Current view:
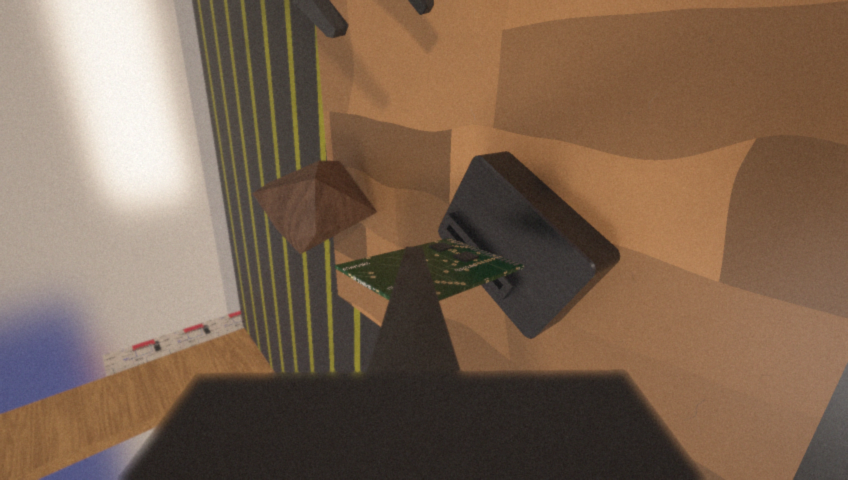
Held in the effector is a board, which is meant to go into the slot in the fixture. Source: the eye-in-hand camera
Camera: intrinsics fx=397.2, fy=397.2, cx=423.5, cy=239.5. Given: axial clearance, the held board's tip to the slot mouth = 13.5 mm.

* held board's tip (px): x=483, y=251
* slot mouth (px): x=473, y=255
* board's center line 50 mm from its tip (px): x=394, y=278
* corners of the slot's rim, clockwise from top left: x=449, y=223, x=503, y=285, x=499, y=290, x=446, y=228
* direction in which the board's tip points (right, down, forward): [0.72, -0.16, 0.67]
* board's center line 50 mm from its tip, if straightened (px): x=390, y=287
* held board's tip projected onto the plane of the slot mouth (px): x=503, y=244
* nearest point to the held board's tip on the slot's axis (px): x=453, y=262
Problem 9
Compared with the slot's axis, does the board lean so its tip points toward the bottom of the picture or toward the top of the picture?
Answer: down
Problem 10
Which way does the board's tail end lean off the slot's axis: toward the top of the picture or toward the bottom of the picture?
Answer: up
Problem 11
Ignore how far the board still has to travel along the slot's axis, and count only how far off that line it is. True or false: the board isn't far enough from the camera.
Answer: True
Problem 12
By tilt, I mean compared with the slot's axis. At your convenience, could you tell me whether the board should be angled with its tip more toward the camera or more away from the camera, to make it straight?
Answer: Toward
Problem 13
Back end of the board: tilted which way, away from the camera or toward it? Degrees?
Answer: Toward the camera, 5°
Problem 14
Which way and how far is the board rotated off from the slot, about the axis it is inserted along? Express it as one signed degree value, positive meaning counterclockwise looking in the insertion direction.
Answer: +29°
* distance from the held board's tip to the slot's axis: 21.1 mm
